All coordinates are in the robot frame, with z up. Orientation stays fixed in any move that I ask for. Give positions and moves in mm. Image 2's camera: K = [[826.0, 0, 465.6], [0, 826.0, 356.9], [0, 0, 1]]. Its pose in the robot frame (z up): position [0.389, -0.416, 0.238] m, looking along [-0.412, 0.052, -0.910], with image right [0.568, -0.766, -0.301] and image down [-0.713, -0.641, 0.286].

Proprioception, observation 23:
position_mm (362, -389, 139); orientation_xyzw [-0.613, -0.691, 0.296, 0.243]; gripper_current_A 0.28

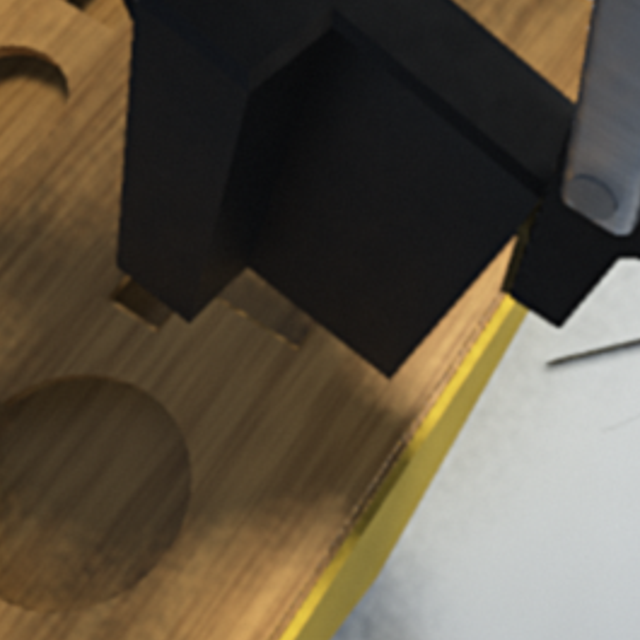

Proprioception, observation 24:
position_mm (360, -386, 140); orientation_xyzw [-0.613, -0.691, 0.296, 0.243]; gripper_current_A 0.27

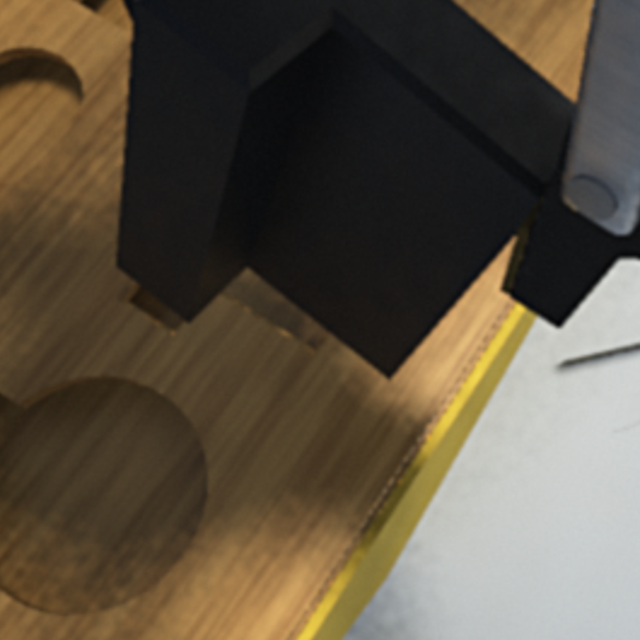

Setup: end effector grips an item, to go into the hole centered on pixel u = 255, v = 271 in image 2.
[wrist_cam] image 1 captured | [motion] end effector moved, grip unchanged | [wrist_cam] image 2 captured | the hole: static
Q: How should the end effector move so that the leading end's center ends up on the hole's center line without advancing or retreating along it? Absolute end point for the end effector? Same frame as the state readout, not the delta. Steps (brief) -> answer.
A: Now at (360, -386, 140)
Move by (0, 28, -4)
x: 360 + 0 = 360
y: -386 + 28 = -358
z: 140 - 4 = 136
Answer: (360, -358, 136)
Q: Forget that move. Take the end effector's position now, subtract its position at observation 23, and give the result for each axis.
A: (-2, 3, 1)
